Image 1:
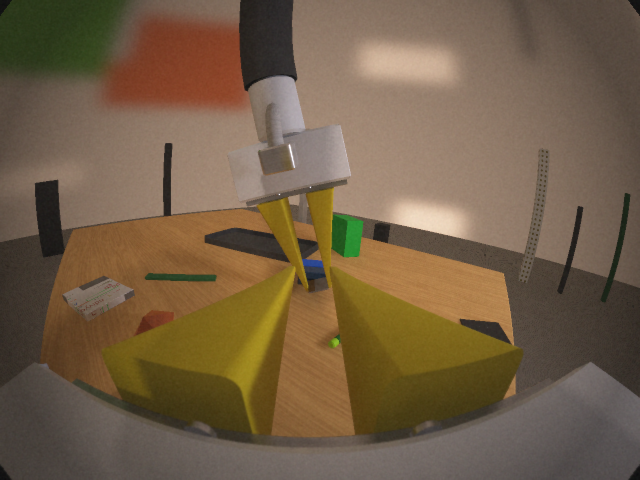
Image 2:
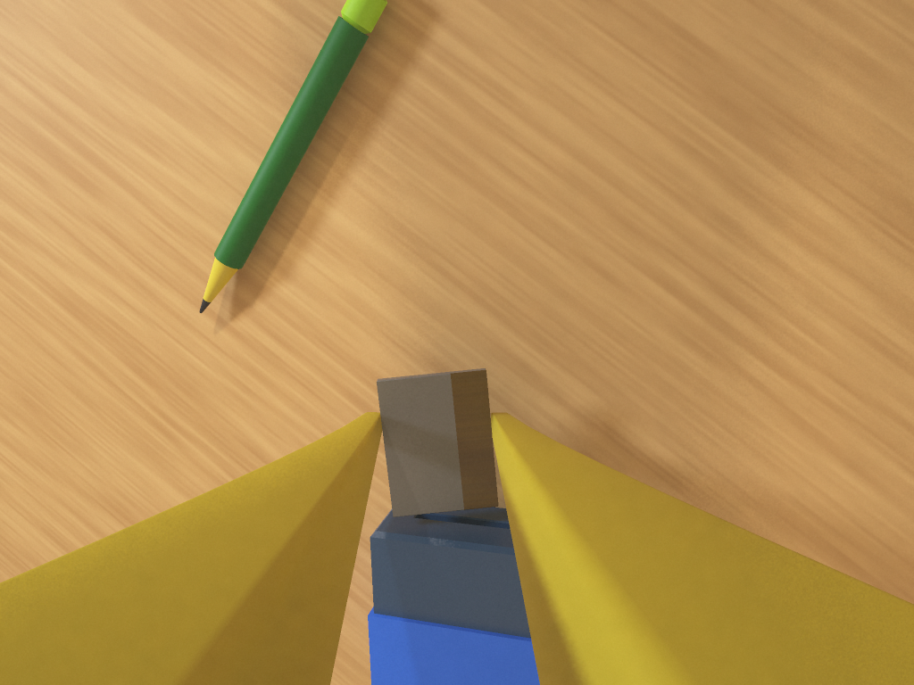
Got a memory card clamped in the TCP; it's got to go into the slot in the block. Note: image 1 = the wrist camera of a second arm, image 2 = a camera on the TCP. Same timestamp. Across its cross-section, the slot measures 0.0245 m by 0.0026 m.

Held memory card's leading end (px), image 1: [317, 279]
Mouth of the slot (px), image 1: [314, 279]
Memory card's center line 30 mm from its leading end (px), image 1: [318, 290]
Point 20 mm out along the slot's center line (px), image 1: [313, 286]
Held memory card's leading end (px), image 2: [445, 510]
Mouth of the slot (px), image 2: [466, 520]
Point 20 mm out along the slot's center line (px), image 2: [465, 438]
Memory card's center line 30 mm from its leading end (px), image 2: [432, 383]
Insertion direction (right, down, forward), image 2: [0.02, 0.98, 0.22]
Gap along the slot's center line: 3.3 mm
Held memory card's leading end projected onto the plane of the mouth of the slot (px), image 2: [446, 523]
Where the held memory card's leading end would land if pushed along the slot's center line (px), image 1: [317, 278]
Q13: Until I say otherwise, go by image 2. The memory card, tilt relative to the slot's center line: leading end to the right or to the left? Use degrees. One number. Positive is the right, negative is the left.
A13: 4.5
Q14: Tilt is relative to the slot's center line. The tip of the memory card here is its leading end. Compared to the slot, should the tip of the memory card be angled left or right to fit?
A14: Left.
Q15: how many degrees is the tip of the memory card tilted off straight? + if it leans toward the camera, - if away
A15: +1.8°
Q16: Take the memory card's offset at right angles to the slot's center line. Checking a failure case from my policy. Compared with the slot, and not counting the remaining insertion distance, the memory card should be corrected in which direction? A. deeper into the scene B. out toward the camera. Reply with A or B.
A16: A
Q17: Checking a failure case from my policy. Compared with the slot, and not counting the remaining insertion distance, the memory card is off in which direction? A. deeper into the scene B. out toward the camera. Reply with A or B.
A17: B
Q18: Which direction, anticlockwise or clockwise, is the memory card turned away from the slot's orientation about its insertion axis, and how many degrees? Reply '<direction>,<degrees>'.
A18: anticlockwise,16.7
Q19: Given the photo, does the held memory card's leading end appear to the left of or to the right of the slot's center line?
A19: Left
